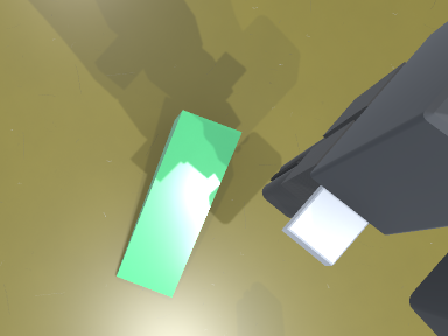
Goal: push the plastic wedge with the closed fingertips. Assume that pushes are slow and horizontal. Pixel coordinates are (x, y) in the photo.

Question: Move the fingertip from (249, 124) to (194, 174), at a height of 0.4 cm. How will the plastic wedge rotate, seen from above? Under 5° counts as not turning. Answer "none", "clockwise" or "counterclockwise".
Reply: none
